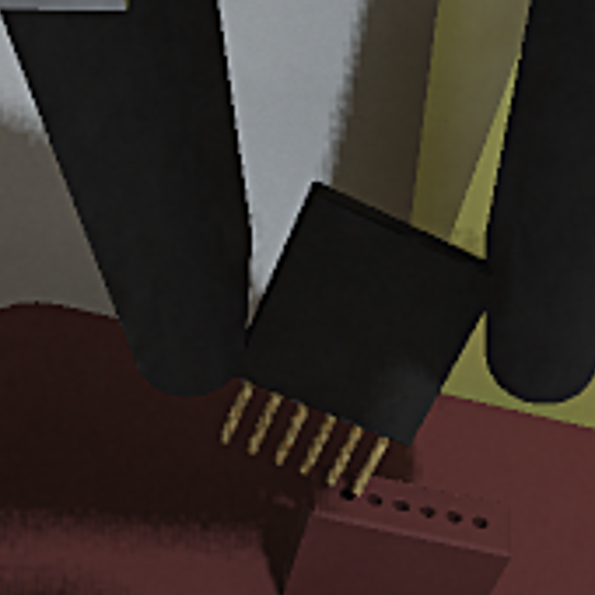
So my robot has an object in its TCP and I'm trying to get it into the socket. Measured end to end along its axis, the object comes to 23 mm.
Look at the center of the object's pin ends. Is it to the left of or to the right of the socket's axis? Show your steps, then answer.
Tip at (291, 466), socket at (414, 507)
Gap along the axis ≈ 2.9 mm
Pushed straight in, it lands at (285, 487)
Its miss has a component of 128.2 px to the left
Scale that way ≈ 10.98 px/mm
Offset = 128.2 / 10.98 = 11.7 mm
Answer: left

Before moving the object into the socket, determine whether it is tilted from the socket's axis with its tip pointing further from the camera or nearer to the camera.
nearer

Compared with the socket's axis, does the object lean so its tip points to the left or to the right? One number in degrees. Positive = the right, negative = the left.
-7

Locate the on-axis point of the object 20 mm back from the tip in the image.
(393, 261)

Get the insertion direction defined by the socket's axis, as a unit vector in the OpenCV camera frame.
[-0.23, 0.57, 0.79]

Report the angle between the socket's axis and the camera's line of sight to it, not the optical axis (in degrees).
43°

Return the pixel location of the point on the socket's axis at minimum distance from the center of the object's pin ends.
(423, 487)

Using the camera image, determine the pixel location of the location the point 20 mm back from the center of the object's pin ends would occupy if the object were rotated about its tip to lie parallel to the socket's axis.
(343, 289)
